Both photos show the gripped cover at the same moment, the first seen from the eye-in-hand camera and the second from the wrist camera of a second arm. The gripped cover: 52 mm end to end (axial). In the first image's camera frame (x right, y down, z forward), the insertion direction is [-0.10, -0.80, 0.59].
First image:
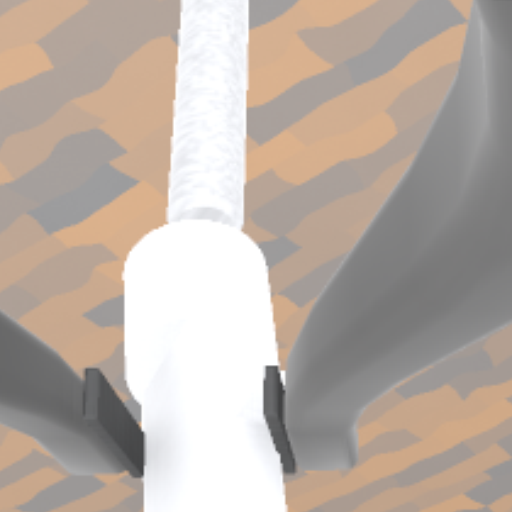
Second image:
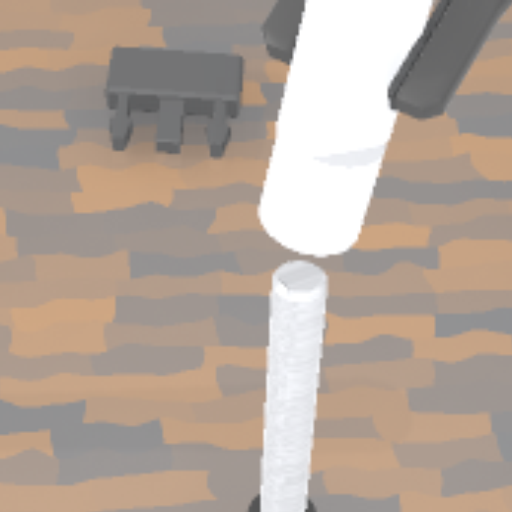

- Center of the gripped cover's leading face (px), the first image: (196, 273)
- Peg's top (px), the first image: (205, 226)
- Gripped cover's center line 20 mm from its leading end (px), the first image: (204, 394)
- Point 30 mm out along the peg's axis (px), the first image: (195, 429)
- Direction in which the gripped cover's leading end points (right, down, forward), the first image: [-0.21, -0.69, 0.70]
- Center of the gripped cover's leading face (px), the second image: (308, 221)
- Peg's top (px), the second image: (300, 276)
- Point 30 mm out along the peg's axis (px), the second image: (311, 124)
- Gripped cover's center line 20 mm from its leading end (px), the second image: (339, 111)
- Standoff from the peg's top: 9.6 mm
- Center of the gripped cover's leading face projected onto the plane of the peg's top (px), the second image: (305, 266)
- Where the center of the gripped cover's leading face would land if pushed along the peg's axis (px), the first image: (199, 213)
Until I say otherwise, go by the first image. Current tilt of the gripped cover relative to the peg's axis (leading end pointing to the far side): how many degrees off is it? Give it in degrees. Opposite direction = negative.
10
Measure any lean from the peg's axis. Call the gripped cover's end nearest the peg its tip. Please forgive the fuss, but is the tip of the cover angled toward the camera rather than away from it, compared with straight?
No
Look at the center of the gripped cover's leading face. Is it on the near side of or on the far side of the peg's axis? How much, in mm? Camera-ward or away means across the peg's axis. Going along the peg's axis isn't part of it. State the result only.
Near side, 2.2 mm
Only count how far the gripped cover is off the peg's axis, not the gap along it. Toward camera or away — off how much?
2.2 mm toward the camera.
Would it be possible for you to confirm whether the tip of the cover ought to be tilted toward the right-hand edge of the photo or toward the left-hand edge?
It ought to be tilted toward the right-hand edge.
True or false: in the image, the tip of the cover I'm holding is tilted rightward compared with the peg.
False
